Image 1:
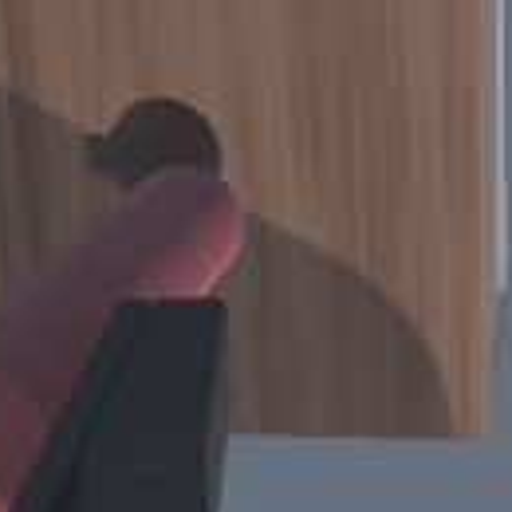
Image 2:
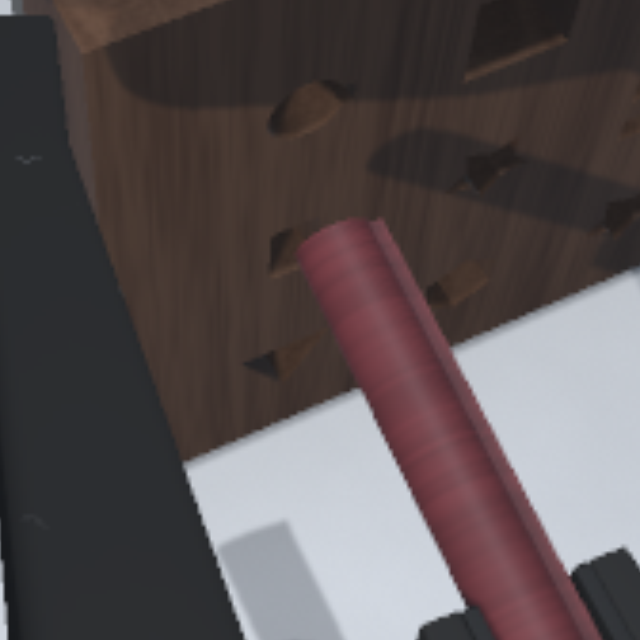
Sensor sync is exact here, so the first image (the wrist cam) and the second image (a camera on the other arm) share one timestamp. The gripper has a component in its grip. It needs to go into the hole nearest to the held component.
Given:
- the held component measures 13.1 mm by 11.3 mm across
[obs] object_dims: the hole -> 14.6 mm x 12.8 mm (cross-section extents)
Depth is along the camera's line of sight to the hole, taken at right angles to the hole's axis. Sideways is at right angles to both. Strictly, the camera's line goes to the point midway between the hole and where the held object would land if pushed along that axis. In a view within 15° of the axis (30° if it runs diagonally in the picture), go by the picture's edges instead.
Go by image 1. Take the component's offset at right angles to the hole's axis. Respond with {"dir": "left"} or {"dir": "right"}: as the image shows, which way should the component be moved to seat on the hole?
{"dir": "left"}

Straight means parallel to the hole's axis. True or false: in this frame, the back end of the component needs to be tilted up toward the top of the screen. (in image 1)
False

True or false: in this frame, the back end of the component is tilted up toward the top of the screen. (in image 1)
True

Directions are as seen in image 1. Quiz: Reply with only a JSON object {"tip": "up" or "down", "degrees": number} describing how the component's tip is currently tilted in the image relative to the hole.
{"tip": "down", "degrees": 7.5}

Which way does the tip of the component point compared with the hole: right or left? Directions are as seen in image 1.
Left

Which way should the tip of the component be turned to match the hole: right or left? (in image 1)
Right
